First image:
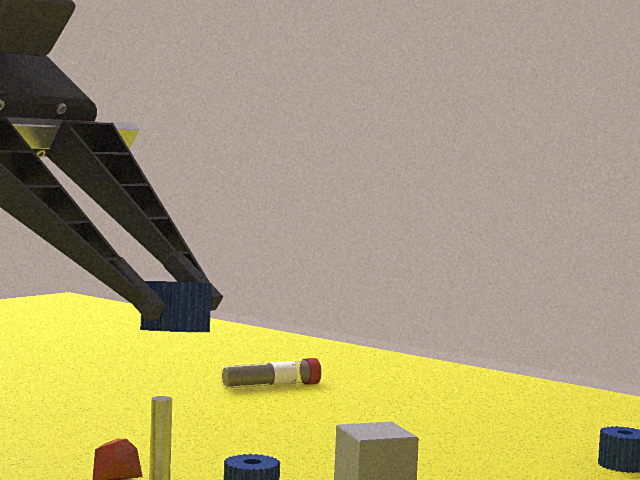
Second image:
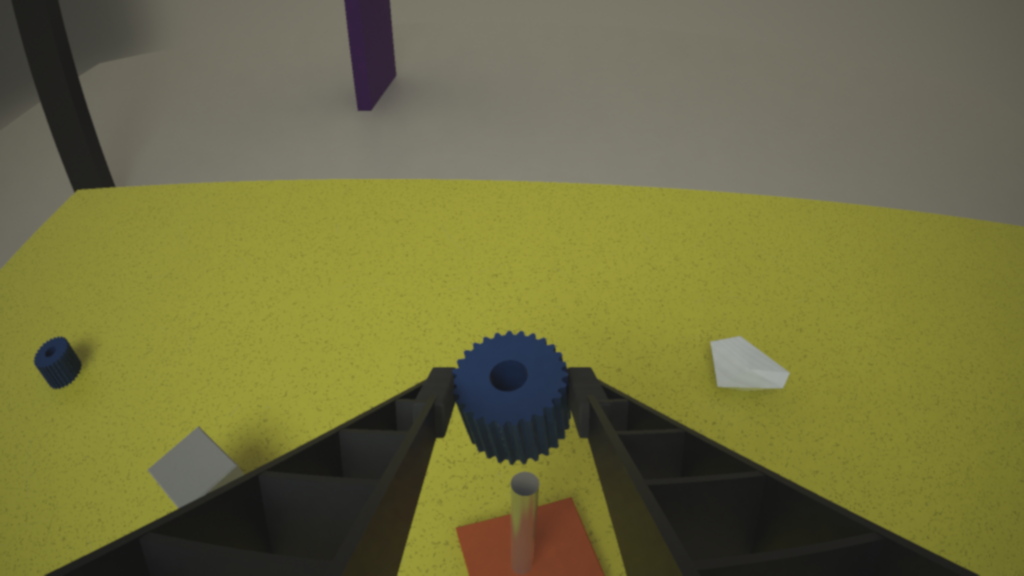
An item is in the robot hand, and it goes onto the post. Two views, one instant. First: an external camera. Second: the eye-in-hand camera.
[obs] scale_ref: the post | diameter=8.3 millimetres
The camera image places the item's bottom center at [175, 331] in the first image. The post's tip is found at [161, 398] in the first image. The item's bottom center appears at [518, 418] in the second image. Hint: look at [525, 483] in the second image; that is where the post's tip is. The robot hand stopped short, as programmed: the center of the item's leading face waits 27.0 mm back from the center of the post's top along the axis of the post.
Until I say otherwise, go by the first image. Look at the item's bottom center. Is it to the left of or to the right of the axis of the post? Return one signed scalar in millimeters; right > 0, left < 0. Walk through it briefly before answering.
Bottom at [175, 331], post at [161, 398]
Gap along the axis ≈ 27.0 mm
Pushed straight on, it lands at [173, 399]
Its miss has a component of 11.2 px right
Scale that way ≈ 2.58 px/mm
Offset = 11.2 / 2.58 = 4.3 mm
Answer: 4.3
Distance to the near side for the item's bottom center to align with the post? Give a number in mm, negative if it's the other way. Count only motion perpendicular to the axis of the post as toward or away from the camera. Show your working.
The first image: bottom at [175, 331], post at [161, 398]
The second image: bottom at [518, 418], post at [525, 483]
Let g be the gap along the axis, d the offset away from the first image's camera, and s the offset to the right in the first image
s ≈ 4.3 mm
In the first image it looks 26.0 mm out along the axis: 0.97 g + 0.23 d = 26.0
In the second image it looks 16.7 mm out along the axis: 0.5 g - 0.62 d + 0.61 s = 16.7
Solving: g = 27.0 mm, d = -0.9 mm
Answer: -0.9
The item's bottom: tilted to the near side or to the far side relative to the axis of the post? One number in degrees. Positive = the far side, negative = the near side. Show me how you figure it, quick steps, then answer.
If it were straight, the item would be seen about 80° from end-on
It's seen about 89° from end-on
Its upper end leans 89 - 80 = 9° to the far side, so its bottom points to the near side
Answer: -9
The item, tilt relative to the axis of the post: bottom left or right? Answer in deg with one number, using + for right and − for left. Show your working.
Bottom at [175, 331]
10 mm back along its center line: [176, 305]
If it were straight, that would be at [175, 305]
The difference has a component of 0.4 px right
At about 2.59 px/mm, that's 0.4 / 2.59 = 0.2 mm
Its upper end leans asin(0.2 / 10) = 1° that way, so its bottom points left
Answer: -1
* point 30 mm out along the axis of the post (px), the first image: [164, 322]
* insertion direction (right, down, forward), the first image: [-0.04, 1.00, 0.09]
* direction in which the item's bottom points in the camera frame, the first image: [-0.04, 1.00, -0.06]
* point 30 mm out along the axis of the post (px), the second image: [527, 423]
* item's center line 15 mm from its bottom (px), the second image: [510, 385]
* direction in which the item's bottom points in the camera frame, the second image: [0.12, 0.69, 0.71]
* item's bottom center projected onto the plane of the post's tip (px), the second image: [517, 472]
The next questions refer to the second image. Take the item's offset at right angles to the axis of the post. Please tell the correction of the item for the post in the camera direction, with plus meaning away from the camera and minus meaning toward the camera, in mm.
-3.8 mm
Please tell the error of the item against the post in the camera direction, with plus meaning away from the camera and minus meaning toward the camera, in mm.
+3.8 mm
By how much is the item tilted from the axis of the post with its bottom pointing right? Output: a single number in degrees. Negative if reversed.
7
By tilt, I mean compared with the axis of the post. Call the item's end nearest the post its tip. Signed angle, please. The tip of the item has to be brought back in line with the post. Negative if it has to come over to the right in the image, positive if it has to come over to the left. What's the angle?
7°
